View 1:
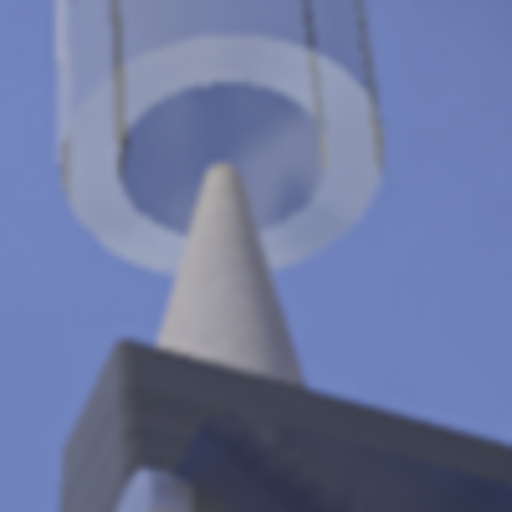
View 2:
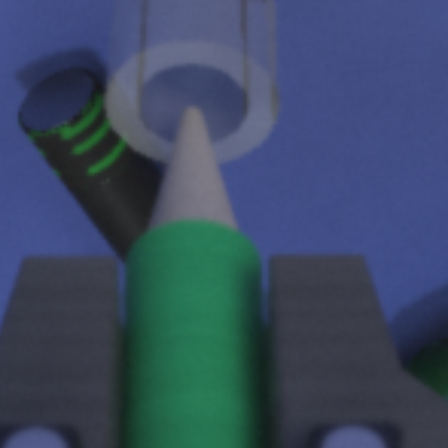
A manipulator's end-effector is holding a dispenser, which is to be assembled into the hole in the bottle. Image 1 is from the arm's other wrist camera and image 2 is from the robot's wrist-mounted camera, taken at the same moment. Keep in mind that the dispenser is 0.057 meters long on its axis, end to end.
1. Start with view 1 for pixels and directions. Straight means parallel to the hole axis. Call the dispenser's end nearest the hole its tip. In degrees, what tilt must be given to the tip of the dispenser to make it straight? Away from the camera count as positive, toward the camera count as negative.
-3°
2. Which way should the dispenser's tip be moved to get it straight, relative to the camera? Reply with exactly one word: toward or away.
toward
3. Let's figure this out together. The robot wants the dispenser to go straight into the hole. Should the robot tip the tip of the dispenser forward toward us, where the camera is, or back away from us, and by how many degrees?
Forward toward us, 3 degrees.
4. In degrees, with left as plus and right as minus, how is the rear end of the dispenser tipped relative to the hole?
+3°
